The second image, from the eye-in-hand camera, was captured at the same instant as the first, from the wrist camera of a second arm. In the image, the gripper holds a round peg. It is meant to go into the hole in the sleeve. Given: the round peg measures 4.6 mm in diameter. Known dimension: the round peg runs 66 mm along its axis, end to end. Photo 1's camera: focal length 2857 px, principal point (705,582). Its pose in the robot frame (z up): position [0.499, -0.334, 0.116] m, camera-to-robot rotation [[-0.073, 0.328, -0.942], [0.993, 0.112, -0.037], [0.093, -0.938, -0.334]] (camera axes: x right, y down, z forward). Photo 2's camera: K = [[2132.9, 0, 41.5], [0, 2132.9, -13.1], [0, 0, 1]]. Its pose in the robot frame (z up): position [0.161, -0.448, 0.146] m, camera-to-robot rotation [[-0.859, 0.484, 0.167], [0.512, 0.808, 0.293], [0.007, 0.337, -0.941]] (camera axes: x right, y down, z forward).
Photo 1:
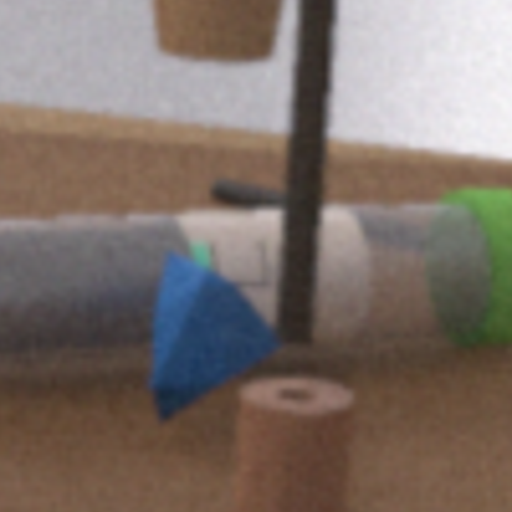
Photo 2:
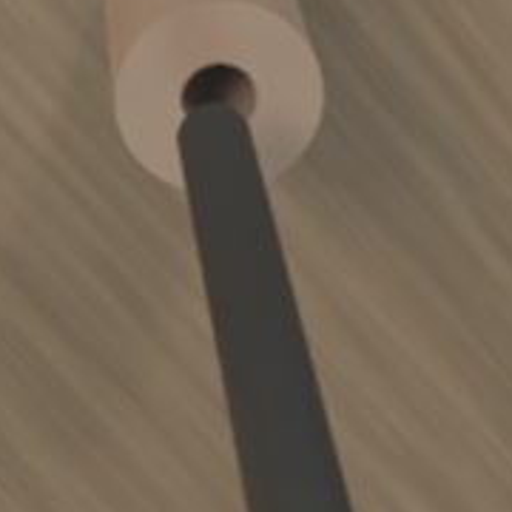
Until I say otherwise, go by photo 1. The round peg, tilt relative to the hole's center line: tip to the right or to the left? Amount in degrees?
1 degree left
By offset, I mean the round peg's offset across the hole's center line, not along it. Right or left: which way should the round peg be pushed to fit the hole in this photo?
It should be pushed to the right.
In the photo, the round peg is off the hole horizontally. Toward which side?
The left side
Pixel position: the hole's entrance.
(297,395)
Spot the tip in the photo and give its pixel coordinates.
(293,340)
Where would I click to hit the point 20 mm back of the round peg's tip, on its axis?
(305,172)
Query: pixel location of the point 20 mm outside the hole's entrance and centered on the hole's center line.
(305,229)
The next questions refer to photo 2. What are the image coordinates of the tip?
(213,137)
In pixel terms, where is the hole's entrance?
(219,98)
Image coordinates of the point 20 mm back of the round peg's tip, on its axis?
(250,299)
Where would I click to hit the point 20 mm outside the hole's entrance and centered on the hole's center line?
(249,238)
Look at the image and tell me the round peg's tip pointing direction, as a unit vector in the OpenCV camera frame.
[-0.02, -0.36, 0.93]
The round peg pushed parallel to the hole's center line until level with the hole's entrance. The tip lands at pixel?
(205,94)
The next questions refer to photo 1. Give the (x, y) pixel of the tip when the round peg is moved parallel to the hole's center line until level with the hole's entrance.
(290,395)
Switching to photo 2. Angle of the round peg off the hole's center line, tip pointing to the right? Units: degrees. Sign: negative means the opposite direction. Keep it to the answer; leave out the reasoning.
-1
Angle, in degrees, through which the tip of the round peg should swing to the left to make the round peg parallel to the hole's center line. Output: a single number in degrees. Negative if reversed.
-1
